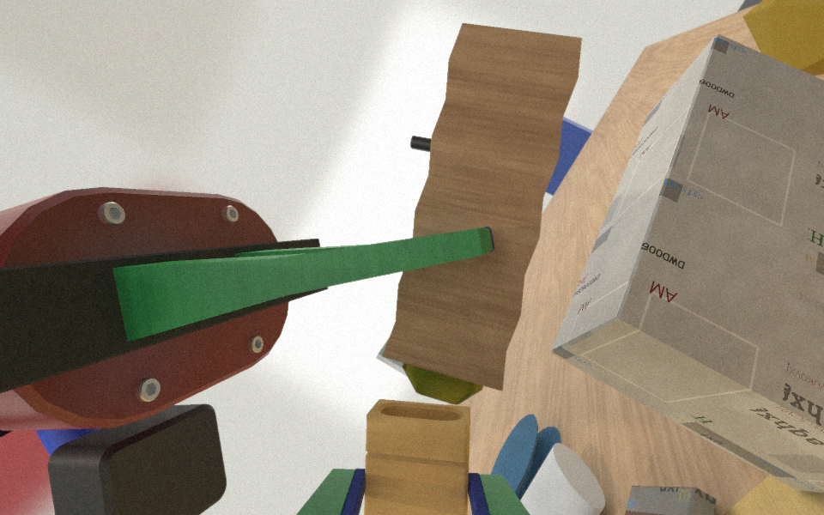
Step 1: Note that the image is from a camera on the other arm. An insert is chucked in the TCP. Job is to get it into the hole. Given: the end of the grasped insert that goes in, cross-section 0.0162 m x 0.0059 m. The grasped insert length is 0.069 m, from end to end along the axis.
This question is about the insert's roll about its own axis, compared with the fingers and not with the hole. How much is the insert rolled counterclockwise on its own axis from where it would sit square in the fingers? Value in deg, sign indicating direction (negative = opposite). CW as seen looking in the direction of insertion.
7
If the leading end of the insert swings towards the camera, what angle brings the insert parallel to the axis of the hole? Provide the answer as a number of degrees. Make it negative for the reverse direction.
3
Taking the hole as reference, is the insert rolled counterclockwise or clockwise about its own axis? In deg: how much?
Clockwise, 1 degree
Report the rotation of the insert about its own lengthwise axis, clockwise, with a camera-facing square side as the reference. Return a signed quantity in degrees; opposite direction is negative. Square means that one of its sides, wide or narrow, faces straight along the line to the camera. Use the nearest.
3
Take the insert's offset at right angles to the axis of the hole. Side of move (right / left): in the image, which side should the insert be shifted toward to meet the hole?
Left
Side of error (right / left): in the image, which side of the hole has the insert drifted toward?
Right
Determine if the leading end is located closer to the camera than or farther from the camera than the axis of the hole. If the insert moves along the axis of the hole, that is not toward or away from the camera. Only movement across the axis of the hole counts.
Closer
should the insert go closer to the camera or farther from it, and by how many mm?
farther from the camera, 9.8 mm
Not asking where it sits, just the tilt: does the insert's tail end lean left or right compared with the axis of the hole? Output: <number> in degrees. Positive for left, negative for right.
-11
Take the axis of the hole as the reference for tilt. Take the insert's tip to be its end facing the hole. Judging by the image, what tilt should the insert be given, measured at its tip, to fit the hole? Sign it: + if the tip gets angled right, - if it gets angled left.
11°
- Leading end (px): (437, 396)
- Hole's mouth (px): (420, 411)
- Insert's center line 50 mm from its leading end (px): (496, 144)
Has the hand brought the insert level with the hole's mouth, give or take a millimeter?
No
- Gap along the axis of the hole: 6.4 mm
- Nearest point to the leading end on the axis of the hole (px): (421, 381)
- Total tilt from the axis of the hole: 12 degrees
